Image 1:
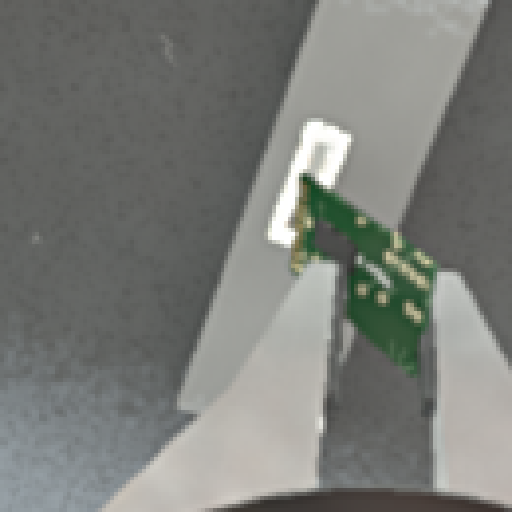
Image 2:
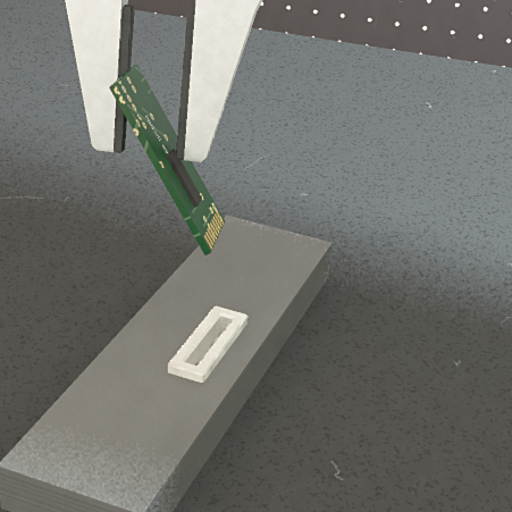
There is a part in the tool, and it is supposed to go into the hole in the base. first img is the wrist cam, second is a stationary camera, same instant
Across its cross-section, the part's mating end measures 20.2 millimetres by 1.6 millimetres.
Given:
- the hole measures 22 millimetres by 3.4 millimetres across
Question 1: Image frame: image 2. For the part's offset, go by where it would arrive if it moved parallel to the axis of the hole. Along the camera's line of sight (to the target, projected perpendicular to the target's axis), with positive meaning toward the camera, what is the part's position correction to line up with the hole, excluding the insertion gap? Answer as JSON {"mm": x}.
{"mm": 1.0}
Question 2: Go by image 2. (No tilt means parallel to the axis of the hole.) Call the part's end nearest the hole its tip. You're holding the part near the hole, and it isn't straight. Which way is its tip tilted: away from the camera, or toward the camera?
toward
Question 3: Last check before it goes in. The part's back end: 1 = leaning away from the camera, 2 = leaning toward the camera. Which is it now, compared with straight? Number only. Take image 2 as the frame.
1
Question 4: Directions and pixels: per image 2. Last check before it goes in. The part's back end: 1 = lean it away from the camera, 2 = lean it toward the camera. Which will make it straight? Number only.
2
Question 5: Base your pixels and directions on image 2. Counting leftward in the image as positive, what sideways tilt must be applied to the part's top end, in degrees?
-31°
